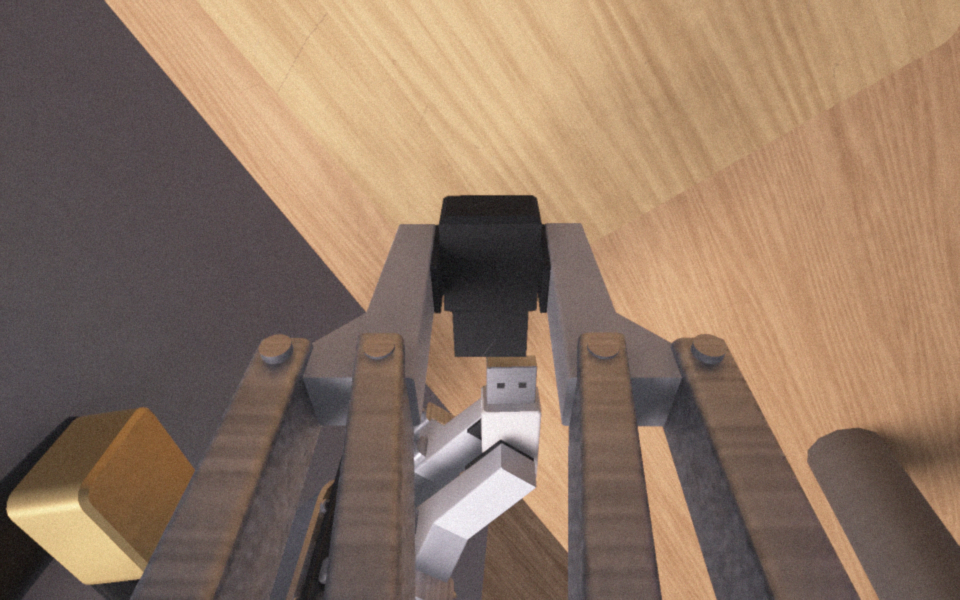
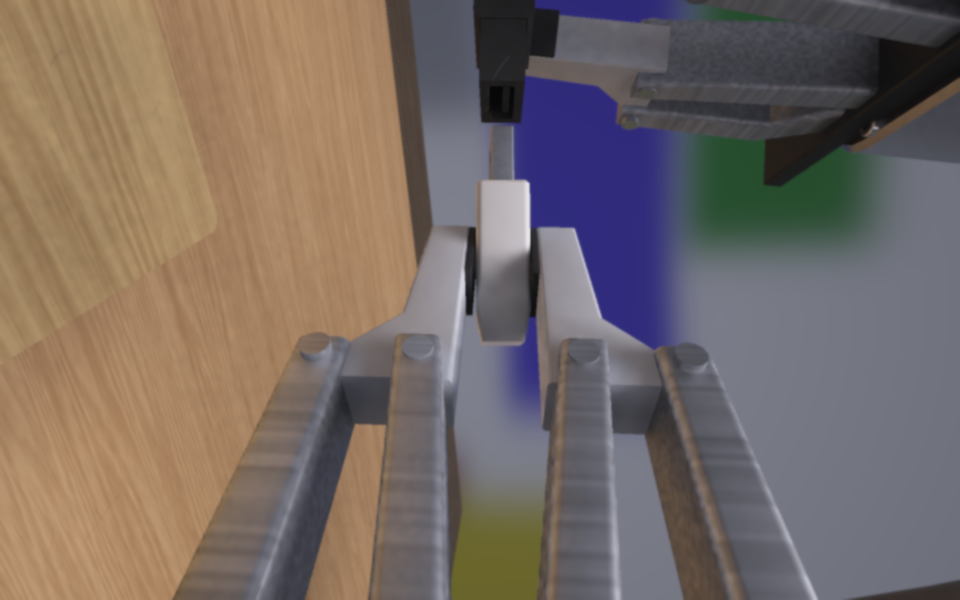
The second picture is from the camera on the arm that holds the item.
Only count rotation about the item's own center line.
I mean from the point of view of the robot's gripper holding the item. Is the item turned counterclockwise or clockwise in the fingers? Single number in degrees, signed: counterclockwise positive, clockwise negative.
-2
